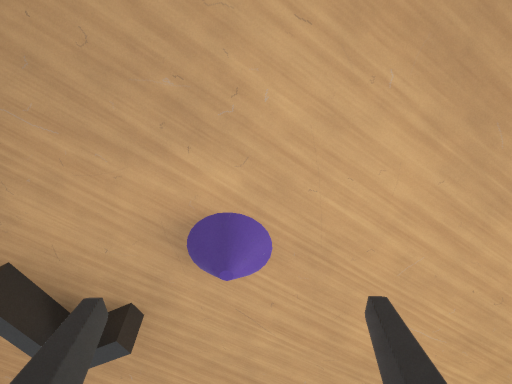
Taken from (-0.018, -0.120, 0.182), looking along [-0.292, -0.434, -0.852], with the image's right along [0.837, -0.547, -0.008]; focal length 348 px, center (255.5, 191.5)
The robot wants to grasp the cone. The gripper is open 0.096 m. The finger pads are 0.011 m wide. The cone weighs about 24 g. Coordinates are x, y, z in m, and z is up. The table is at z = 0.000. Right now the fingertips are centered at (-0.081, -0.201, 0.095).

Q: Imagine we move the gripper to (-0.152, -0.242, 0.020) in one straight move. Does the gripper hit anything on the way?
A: No.

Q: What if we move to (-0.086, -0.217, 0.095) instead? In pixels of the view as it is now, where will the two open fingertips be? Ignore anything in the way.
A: (125, 332) and (371, 331)

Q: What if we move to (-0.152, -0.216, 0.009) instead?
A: (95, 253) and (240, 252)

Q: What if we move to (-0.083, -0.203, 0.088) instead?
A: (111, 297) and (358, 296)

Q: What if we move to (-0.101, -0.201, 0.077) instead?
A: (88, 289) and (312, 288)
